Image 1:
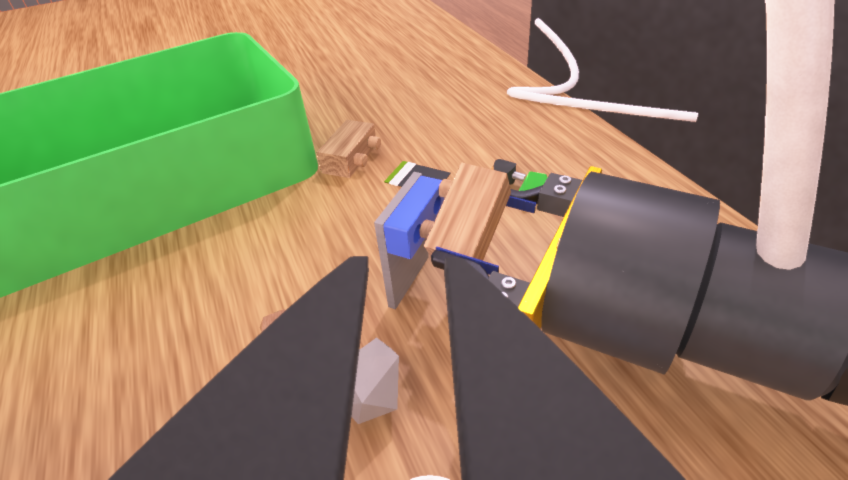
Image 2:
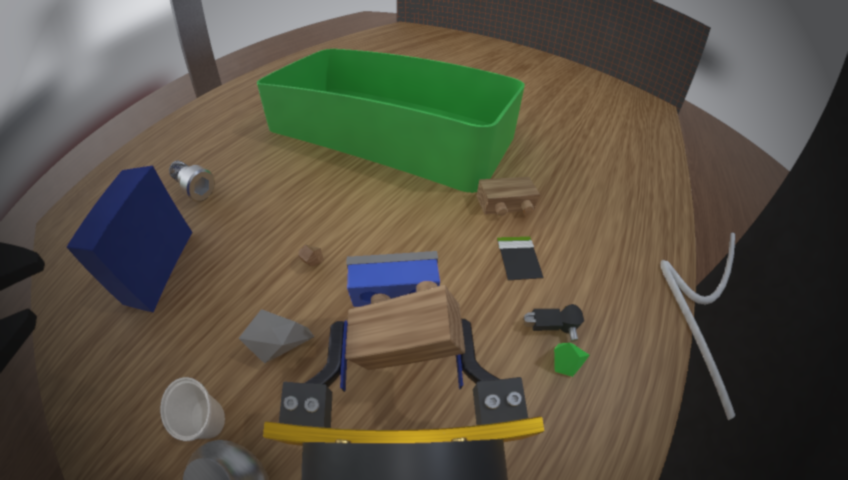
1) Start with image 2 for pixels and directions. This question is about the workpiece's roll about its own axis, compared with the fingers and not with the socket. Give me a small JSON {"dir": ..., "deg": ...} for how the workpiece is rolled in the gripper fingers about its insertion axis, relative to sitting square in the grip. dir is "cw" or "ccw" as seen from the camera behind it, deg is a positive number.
{"dir": "ccw", "deg": 25.3}

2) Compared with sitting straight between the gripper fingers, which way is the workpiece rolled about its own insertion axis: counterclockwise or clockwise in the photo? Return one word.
counterclockwise

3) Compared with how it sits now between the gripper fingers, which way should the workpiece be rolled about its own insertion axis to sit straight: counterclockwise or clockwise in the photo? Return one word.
clockwise

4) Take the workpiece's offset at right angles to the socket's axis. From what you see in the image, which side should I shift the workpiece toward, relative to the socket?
The left

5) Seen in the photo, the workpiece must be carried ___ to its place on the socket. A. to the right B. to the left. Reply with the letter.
B

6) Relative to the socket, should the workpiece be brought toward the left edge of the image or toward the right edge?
It should be brought toward the left edge.

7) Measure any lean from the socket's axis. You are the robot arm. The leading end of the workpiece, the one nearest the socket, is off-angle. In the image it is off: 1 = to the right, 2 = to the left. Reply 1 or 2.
1

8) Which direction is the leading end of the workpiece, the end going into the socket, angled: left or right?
right

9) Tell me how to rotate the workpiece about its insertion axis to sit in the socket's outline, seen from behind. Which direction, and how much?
Clockwise, 25.3 degrees

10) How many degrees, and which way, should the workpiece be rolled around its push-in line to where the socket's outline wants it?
25.3° clockwise.

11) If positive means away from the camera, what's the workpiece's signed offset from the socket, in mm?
-4.1 mm

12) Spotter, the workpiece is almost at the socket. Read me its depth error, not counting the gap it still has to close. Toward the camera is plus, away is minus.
+4.1 mm
